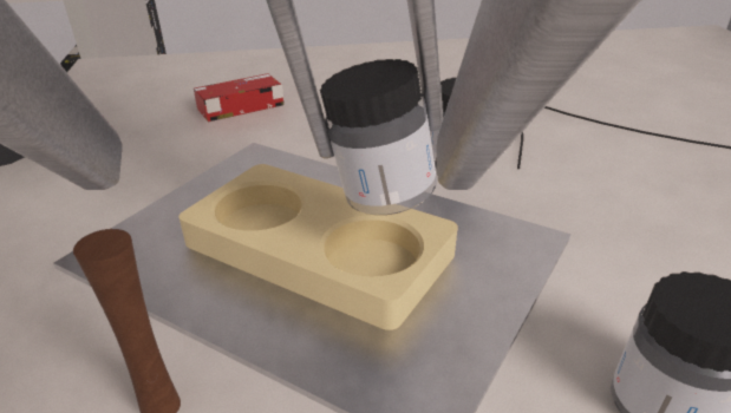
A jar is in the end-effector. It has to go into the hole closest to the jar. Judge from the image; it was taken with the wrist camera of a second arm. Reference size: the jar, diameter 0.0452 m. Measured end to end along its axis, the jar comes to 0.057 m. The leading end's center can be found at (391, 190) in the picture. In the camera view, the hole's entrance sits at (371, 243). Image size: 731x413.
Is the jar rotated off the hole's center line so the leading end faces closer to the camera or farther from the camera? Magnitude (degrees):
farther, 1°

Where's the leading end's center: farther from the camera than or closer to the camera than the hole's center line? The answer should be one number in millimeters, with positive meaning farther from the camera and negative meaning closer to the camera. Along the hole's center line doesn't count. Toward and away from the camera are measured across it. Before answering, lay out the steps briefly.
Leading end at (391, 190), hole at (371, 243)
Gap along the axis ≈ 36.1 mm
Pushed straight in, it lands at (389, 249)
Its miss has a component of 5.9 px closer to the camera
Scale that way ≈ 1.11 px/mm
Offset = 5.9 / 1.11 = 5.3 mm
Final answer: -5.3

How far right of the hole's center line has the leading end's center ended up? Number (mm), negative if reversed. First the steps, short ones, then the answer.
Leading end at (391, 190), hole at (371, 243)
Gap along the axis ≈ 36.1 mm
Pushed straight in, it lands at (389, 249)
Its miss has a component of 17.9 px right
Scale that way ≈ 1.87 px/mm
Offset = 17.9 / 1.87 = 9.6 mm
Final answer: +9.6

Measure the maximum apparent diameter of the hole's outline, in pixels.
96 px

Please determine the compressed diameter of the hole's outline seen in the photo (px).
57 px

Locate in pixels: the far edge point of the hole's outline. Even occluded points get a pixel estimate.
(372, 216)

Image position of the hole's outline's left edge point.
(323, 242)

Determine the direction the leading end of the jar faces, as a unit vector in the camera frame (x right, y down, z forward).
[0.22, 0.76, 0.61]

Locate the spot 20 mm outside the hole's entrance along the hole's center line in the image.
(372, 212)

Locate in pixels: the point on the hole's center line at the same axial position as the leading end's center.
(372, 185)

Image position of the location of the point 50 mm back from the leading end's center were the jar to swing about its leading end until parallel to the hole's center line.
(394, 92)
